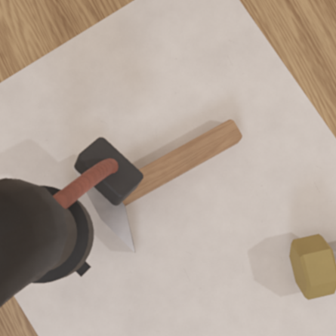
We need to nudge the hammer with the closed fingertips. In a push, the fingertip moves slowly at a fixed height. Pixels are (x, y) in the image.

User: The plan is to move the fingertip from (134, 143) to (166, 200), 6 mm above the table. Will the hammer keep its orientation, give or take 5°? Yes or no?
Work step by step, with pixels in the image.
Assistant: In the image, it goes mostly down.
The center of mass is at (111, 195).
The push's line passes right of the center of mass.
Pushing down, right of the center of mass, turns it clockwise.
Answer: No
